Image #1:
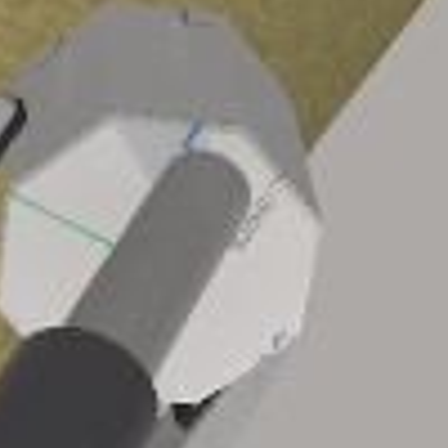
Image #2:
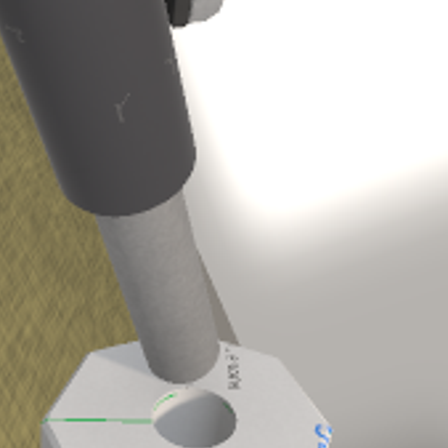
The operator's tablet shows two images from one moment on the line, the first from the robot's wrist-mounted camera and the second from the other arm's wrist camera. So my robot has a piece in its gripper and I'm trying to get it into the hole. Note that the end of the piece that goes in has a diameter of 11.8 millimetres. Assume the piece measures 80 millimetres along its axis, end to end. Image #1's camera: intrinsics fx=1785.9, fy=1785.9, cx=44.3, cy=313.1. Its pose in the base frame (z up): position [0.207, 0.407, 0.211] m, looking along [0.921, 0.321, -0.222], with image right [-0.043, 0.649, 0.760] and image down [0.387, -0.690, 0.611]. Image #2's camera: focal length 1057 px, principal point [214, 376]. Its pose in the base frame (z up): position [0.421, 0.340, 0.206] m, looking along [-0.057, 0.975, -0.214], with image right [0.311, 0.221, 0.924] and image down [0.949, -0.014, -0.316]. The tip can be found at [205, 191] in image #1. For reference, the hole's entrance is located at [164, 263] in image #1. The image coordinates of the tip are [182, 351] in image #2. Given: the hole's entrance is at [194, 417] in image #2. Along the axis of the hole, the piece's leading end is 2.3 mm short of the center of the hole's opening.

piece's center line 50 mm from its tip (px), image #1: [62, 426]
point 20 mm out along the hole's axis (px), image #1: [169, 340]
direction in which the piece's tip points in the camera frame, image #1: [0.37, -0.54, 0.76]
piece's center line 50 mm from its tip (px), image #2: [115, 127]
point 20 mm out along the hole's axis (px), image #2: [207, 315]
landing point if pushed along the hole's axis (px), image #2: [181, 362]
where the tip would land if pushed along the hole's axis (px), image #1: [204, 183]
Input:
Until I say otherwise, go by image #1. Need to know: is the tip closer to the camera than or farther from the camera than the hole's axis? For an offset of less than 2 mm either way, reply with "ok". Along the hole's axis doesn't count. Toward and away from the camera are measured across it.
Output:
closer
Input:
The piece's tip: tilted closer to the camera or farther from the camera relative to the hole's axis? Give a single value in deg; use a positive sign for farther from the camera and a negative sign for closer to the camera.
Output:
-4
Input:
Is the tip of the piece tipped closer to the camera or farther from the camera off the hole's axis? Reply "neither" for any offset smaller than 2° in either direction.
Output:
closer
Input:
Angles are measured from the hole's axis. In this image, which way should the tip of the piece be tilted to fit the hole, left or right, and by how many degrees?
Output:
Left, 21 degrees
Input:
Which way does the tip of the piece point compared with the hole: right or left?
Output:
Right
